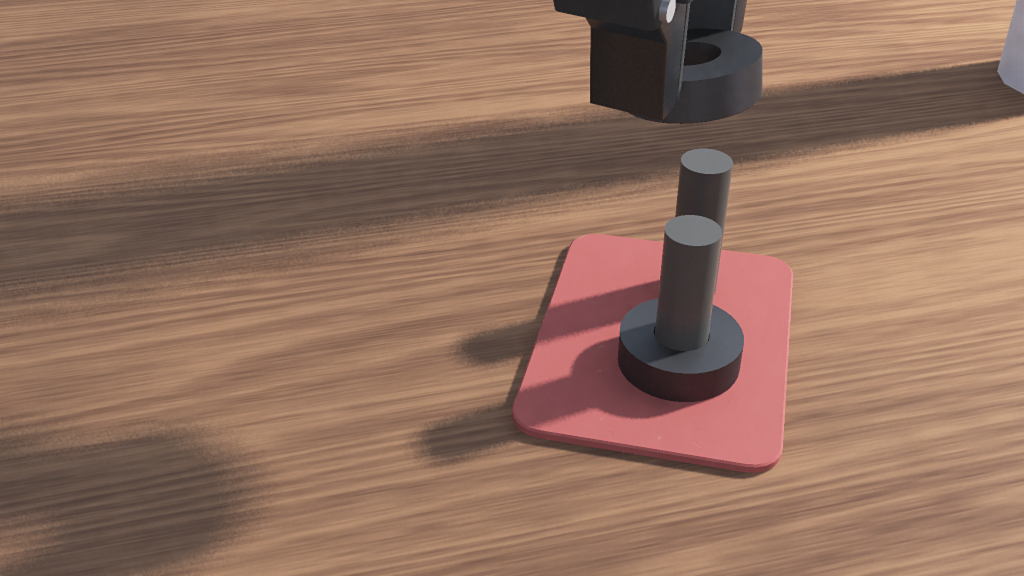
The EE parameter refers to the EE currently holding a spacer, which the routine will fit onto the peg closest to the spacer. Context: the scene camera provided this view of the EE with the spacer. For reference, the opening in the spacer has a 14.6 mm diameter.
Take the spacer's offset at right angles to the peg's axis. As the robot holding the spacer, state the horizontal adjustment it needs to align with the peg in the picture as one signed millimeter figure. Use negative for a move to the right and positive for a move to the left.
-4.2 mm
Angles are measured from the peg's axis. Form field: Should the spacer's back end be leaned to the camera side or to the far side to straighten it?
The back end should be leaned 3° to the camera side.
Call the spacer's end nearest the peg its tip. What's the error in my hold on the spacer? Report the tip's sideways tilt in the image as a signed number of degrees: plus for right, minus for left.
7°
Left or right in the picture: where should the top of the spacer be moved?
Right
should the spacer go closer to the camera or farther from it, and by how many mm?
closer to the camera, 1.2 mm
